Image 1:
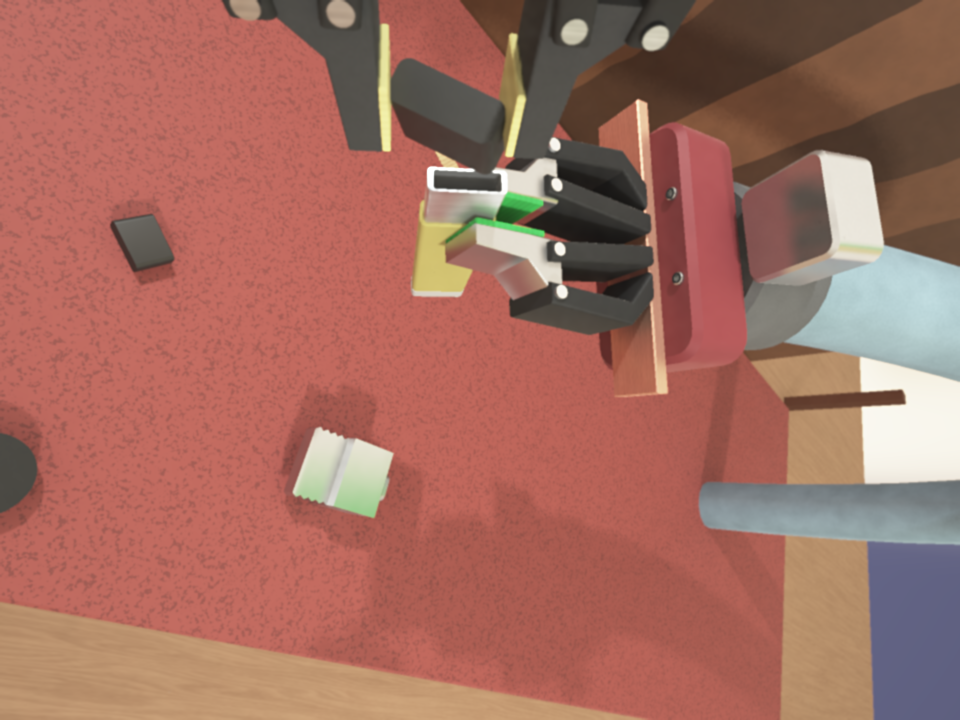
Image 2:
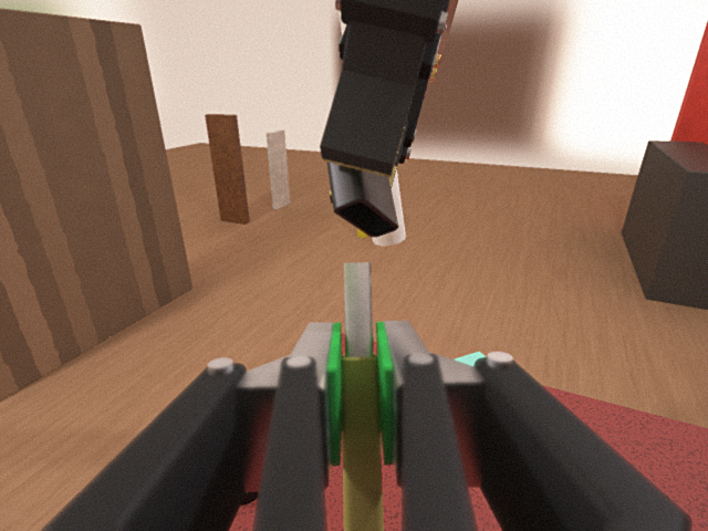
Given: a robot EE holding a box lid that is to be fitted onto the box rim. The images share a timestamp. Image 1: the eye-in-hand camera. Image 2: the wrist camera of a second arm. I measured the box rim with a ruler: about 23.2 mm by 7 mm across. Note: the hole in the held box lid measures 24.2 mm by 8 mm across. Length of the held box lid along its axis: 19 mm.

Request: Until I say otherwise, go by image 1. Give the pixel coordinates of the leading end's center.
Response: [453, 138]
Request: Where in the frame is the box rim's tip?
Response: [467, 180]
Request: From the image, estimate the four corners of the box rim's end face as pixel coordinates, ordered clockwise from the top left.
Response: [427, 167], [506, 171], [507, 194], [428, 190]
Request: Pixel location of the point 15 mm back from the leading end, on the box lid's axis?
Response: [447, 110]
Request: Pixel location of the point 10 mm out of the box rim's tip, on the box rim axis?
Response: [472, 163]
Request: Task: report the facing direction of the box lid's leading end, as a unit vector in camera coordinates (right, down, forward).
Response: [0.04, 0.00, 1.00]
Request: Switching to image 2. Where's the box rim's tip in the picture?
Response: [357, 269]
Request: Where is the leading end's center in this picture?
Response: [368, 220]
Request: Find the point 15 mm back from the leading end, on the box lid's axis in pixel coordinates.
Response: [361, 178]
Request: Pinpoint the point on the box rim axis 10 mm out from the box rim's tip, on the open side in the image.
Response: [356, 234]
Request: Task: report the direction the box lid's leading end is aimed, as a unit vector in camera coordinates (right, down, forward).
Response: [0.14, 0.93, -0.35]
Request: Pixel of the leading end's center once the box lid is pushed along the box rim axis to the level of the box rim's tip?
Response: [369, 271]
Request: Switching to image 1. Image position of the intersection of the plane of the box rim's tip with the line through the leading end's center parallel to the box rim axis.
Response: [447, 167]
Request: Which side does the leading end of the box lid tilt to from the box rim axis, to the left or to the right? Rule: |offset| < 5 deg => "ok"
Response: Right
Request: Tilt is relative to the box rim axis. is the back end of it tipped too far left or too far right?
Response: left
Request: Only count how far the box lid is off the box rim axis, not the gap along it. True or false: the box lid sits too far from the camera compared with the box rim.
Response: True
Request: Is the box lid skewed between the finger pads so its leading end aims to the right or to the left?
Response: Right
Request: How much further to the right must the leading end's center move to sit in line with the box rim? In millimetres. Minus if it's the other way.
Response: 7
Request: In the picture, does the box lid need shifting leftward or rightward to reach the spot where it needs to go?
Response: It needs shifting rightward.
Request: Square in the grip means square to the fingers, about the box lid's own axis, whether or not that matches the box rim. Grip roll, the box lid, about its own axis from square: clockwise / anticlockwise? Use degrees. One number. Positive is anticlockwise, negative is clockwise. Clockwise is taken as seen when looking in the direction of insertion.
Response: -27
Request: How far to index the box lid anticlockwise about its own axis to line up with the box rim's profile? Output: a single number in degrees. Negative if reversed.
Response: 28
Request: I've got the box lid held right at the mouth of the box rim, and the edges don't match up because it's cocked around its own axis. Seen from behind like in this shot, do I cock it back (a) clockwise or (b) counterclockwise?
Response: b
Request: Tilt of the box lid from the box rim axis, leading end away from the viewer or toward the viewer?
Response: Away
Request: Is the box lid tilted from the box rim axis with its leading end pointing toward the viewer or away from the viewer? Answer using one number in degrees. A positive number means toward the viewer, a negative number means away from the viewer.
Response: -10
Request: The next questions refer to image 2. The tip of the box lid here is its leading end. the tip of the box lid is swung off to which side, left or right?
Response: right
